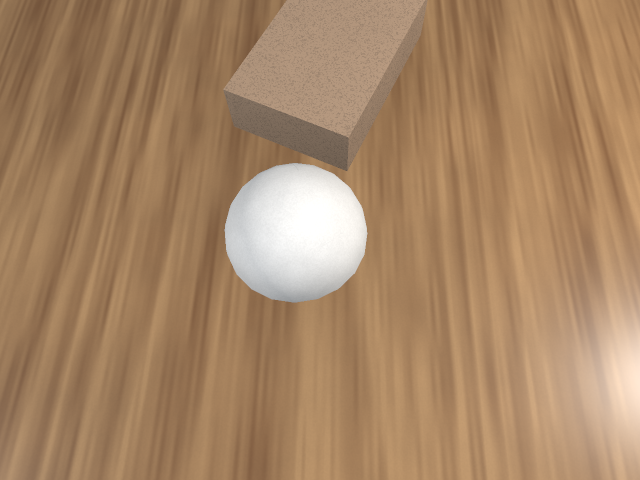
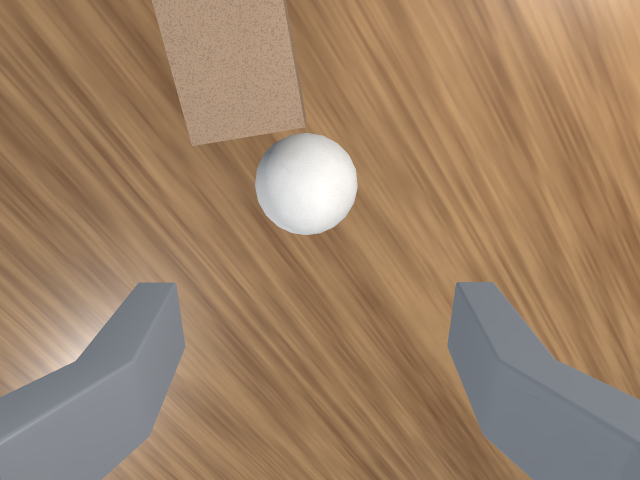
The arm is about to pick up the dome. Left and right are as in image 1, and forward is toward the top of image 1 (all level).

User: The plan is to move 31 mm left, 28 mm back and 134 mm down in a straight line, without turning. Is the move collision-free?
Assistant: Yes
